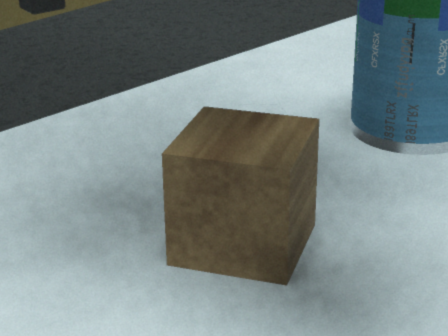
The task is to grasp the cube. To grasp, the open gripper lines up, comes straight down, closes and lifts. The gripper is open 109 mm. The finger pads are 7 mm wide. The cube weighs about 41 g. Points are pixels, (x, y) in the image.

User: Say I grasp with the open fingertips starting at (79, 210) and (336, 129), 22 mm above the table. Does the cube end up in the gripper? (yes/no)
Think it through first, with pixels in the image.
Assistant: Way in: clear.
The fingers overlap it by 19 mm from their tips.
They meet a corner or a slope.
That's too steep for friction to hold.
Answer: no
